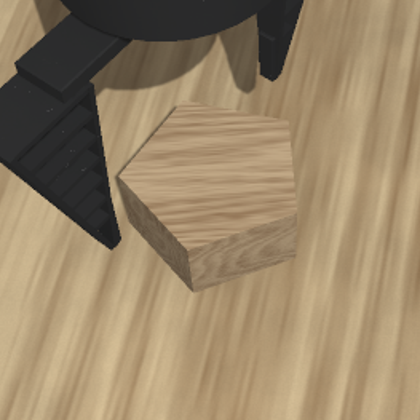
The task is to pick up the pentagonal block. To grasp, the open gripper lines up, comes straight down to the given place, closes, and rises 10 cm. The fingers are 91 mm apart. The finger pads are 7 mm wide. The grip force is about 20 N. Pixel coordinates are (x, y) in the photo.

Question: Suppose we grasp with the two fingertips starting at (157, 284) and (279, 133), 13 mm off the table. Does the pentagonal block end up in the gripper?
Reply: Yes.
